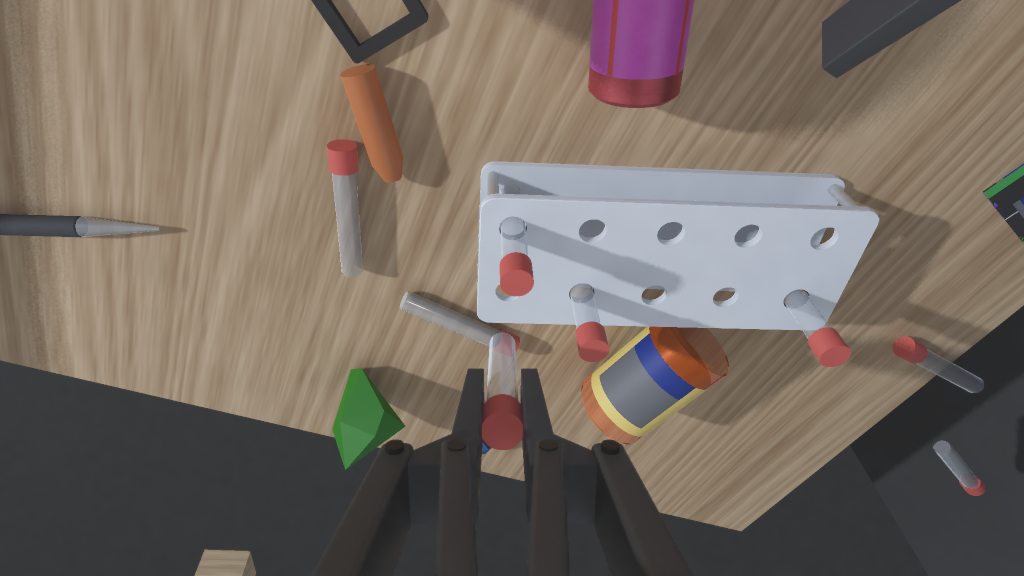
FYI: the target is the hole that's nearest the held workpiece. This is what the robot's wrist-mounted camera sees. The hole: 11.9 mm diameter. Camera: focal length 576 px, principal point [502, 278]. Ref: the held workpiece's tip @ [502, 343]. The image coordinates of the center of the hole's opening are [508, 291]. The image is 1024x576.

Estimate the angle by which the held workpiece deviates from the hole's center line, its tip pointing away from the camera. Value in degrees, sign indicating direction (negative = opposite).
21.7
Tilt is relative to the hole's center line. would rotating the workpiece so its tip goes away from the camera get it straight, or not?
no
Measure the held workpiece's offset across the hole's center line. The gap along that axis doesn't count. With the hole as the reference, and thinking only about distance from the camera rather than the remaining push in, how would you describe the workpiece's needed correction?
Further from the camera
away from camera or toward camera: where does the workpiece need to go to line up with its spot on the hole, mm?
away from camera, 2 mm
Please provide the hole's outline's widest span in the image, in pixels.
26
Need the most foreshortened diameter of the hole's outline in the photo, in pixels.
20
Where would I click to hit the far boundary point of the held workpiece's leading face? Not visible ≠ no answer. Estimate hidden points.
[502, 354]
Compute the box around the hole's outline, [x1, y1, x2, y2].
[495, 281, 521, 301]
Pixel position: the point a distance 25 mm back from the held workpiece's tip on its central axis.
[502, 369]
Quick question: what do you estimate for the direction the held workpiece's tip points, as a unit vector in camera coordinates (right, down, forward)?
[0.00, -0.27, 0.96]
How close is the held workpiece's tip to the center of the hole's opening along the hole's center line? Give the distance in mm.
36 mm
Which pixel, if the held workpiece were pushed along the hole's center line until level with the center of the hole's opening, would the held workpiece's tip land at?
[500, 288]
